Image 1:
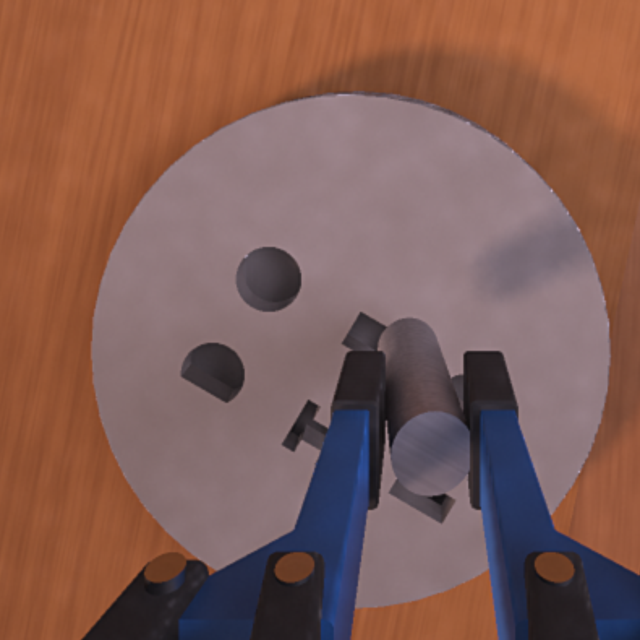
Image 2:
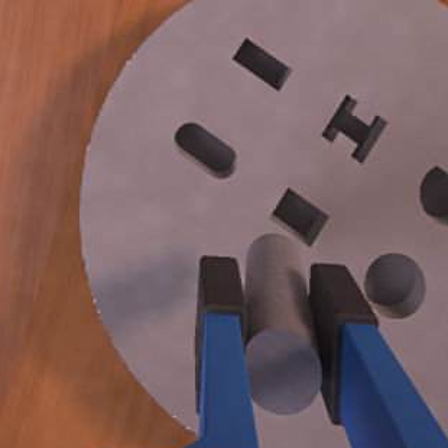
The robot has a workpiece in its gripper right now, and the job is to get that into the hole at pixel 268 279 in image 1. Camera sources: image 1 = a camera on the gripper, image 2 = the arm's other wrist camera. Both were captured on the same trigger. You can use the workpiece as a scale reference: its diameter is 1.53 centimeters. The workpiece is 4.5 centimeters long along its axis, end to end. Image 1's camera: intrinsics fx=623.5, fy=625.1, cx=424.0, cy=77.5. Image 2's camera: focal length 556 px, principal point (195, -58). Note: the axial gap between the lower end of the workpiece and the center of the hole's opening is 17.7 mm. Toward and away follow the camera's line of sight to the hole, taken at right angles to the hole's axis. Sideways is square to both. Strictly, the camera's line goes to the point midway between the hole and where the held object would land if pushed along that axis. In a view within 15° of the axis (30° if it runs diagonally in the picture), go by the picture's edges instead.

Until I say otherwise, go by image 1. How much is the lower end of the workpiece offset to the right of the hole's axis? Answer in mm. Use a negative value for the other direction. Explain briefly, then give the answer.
Tip at (408, 348), hole at (268, 279)
Gap along the axis ≈ 17.7 mm
Pushed straight in, it lands at (409, 319)
Its miss has a component of 146.1 px to the right
Scale that way ≈ 3.56 px/mm
Offset = 146.1 / 3.56 = 41.0 mm
So: +41.0

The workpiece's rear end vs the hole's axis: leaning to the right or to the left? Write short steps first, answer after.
Tip at (408, 348)
30 mm back along its center line: (422, 410)
If it were straight, that would be at (404, 415)
The difference has a component of 16.1 px to the right
At about 4.88 px/mm, that's 16.1 / 4.88 = 3.3 mm
Its rear end leans asin(3.3 / 30) = 6° that way, so its tip points to the left
So: right

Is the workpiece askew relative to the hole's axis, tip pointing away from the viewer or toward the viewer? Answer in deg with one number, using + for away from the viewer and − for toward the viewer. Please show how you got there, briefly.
Tip at (408, 348)
30 mm back along its center line: (422, 410)
If it were straight, that would be at (404, 415)
The difference has a component of 9.6 px toward the viewer
At about 4.84 px/mm, that's 9.6 / 4.84 = 2.0 mm
Its rear end leans asin(2.0 / 30) = 4° that way, so its tip points away from the viewer
So: +4
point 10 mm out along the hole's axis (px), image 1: (259, 292)
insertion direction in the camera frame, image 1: [0.00, -0.02, 1.00]
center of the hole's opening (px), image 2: (395, 285)
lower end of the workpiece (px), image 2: (274, 263)
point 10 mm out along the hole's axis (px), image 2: (408, 303)
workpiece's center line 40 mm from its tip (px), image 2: (279, 355)
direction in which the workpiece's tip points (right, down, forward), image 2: [0.11, 0.11, 0.99]
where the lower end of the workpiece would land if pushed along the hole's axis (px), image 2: (265, 236)

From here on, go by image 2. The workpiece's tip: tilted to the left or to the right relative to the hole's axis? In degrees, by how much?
right, 7 deg

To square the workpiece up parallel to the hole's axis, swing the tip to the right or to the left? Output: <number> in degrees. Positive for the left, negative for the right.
+7

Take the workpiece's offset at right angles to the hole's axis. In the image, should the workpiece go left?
No

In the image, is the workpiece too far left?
Yes
